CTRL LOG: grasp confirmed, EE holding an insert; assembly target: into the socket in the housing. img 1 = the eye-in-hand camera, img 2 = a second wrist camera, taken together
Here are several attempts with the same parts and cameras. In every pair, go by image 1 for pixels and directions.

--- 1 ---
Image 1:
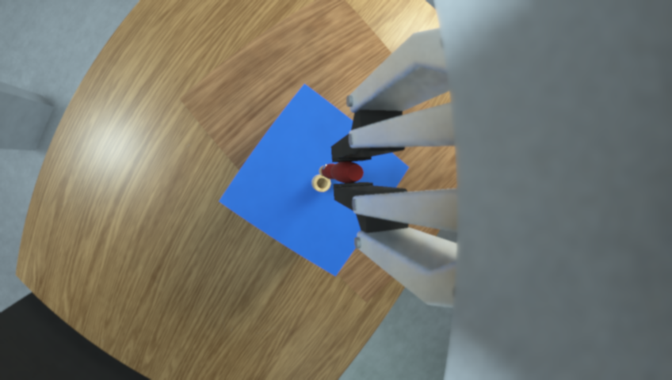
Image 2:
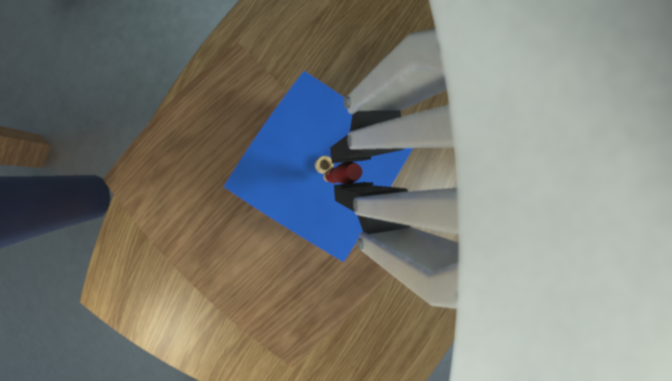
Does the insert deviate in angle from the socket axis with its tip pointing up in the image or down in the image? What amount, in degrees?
Down, 0.1°
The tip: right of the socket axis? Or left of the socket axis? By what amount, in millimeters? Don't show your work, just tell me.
Left, 1 mm
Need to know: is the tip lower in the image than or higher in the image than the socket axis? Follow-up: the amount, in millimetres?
Higher, 10 mm
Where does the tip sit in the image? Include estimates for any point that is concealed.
[324, 171]
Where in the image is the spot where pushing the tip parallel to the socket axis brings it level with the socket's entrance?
[321, 170]

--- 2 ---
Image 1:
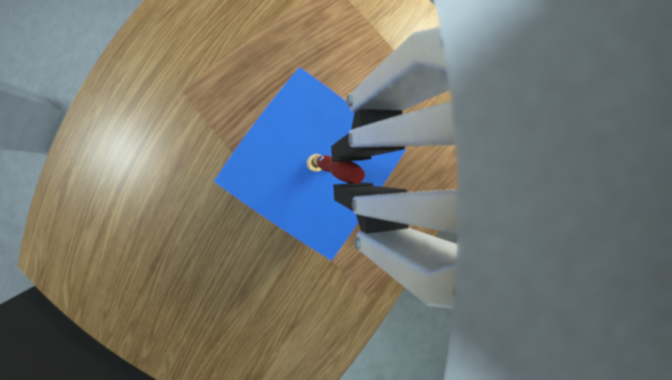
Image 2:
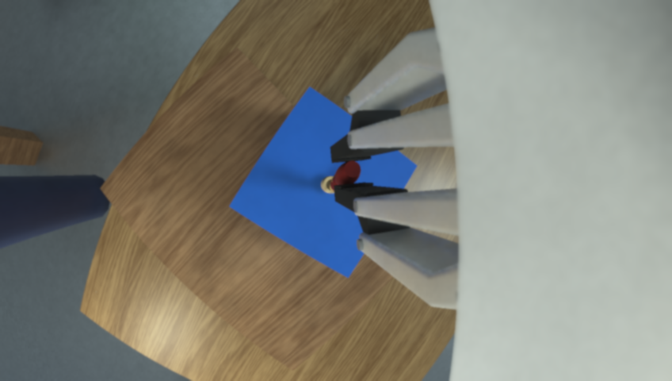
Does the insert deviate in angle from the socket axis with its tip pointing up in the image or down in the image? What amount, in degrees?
Up, 9.0°
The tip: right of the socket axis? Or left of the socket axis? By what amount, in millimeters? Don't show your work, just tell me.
0 mm
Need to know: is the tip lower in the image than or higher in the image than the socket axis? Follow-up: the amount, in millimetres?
Higher, 1 mm
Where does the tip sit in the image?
[318, 160]
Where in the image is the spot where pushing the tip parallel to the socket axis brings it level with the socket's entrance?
[316, 160]

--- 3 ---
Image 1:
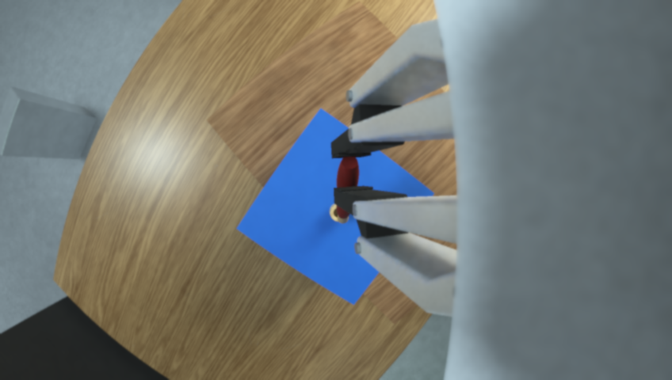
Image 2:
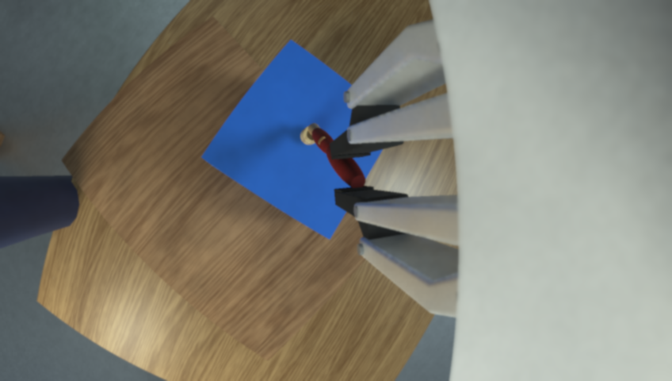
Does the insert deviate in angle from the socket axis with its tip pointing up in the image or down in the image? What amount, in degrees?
Down, 31.2°
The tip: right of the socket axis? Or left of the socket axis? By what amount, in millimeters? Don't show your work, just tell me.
Right, 2 mm
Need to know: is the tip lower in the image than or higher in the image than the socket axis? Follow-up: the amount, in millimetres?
Lower, 3 mm
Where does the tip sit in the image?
[342, 218]
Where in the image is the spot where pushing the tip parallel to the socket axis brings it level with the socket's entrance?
[341, 216]

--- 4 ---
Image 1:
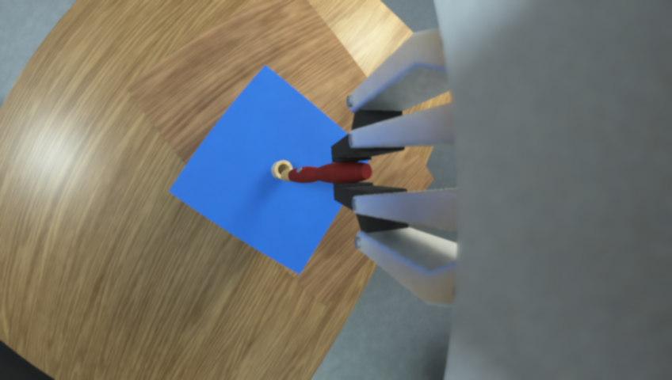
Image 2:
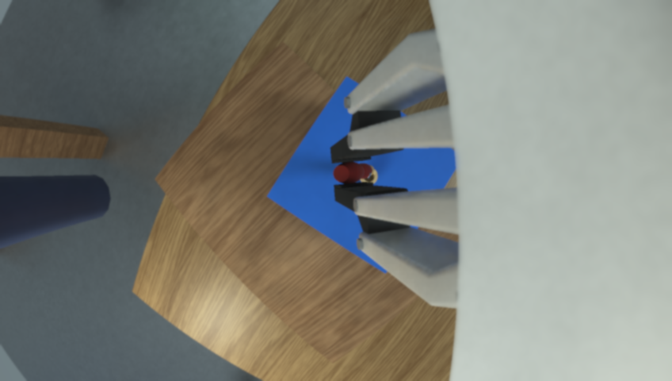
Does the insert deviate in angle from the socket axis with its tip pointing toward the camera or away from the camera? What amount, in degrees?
Toward, 16.3°
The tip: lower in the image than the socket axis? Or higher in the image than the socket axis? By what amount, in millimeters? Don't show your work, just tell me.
Lower, 5 mm
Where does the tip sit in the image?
[285, 176]
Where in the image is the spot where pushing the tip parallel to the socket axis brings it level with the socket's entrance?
[283, 176]

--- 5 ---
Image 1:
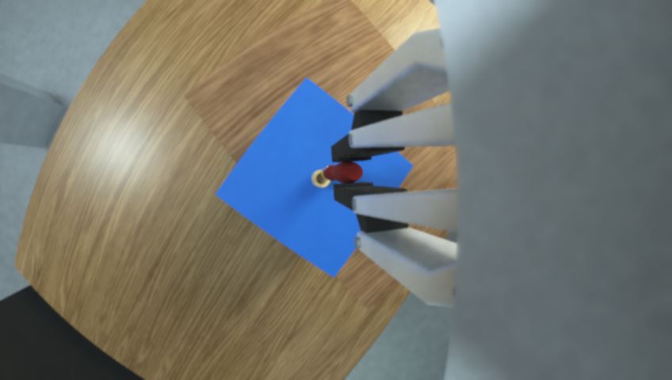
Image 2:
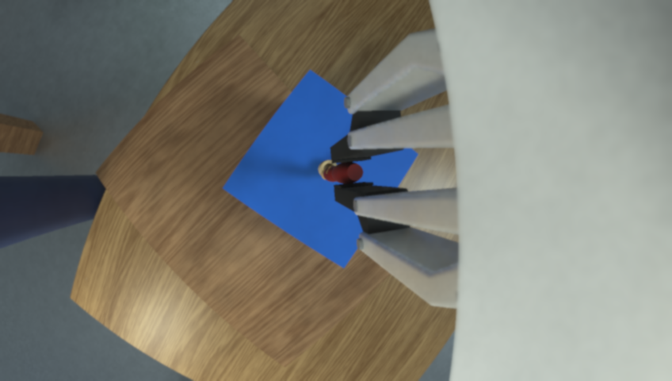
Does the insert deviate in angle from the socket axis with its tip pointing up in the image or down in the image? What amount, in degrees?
Up, 0.4°
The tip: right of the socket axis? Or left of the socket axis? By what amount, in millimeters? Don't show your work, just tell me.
Right, 3 mm
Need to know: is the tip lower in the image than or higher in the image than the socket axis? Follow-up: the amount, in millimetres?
Higher, 4 mm
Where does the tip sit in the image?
[326, 173]
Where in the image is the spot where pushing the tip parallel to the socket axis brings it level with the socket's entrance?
[325, 173]
